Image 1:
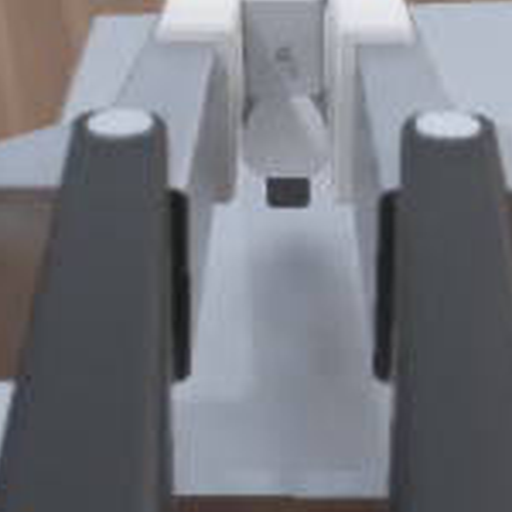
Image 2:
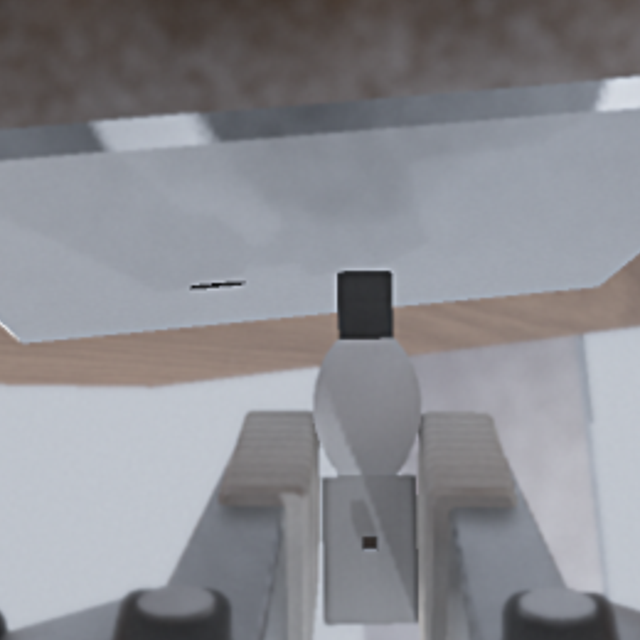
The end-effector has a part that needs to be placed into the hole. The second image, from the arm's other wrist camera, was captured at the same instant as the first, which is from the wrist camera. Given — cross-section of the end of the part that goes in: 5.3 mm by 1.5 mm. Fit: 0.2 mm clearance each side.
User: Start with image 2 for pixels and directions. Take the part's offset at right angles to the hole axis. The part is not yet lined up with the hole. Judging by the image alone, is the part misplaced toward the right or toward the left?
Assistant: Toward the right

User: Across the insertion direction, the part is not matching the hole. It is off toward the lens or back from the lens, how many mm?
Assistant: Toward the lens, 17 mm.

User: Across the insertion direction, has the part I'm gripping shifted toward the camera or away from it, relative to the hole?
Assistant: It has shifted toward the camera.

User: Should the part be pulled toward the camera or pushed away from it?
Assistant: pushed

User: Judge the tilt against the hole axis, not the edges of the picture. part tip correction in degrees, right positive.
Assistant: -6
